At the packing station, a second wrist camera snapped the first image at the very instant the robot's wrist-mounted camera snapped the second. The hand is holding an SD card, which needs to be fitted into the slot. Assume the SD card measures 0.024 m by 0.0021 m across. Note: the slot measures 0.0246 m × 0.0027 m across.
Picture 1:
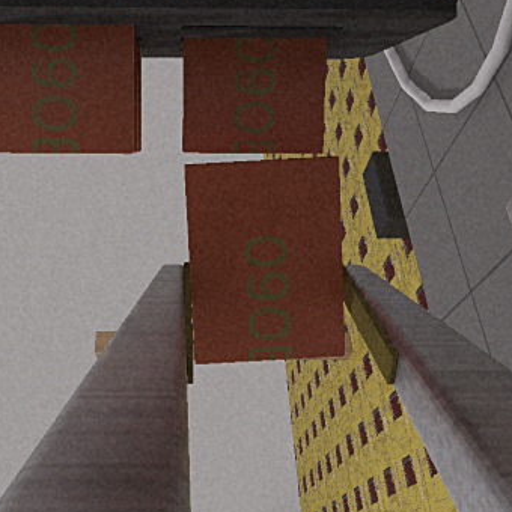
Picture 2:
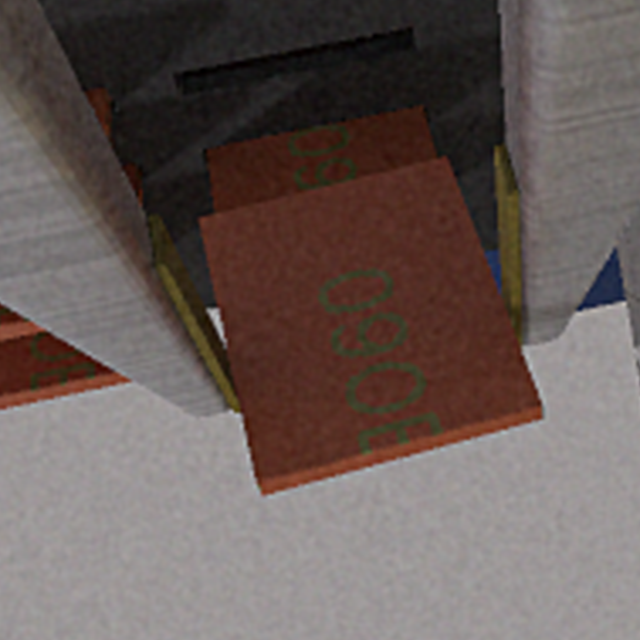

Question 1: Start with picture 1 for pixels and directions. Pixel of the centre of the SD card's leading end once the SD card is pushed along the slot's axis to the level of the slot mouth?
(263, 28)

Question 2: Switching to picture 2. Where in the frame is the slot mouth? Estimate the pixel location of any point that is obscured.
(298, 63)

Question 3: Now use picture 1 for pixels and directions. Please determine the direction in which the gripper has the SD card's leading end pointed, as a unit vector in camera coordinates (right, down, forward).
[-0.06, -0.99, -0.09]

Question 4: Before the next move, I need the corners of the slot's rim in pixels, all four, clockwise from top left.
(183, 25), (346, 27), (341, 30), (182, 29)

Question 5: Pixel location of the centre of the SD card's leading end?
(260, 160)

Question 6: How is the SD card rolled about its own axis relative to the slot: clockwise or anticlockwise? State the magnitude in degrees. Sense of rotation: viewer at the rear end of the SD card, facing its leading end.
0.0°

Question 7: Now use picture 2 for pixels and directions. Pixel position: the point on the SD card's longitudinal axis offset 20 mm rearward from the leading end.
(371, 345)

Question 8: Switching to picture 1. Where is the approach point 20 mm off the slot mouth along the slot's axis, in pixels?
(260, 159)

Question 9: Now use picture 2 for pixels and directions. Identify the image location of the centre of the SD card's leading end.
(325, 194)

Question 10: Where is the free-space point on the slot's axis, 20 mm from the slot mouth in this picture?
(325, 193)

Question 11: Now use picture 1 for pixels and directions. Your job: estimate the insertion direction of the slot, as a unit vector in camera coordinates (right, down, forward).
[0.01, -1.00, -0.10]

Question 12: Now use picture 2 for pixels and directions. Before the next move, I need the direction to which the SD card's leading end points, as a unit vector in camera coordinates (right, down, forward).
[-0.29, -0.79, 0.54]

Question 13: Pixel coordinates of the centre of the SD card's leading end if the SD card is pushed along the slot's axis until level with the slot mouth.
(298, 63)

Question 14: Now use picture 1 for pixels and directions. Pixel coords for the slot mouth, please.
(263, 28)

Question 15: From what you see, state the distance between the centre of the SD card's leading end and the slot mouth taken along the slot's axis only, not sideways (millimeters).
20.1

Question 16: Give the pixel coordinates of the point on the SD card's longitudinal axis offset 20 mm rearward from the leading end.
(266, 285)

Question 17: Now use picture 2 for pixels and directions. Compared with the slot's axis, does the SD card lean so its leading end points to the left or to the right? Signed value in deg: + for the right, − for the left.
-3.5
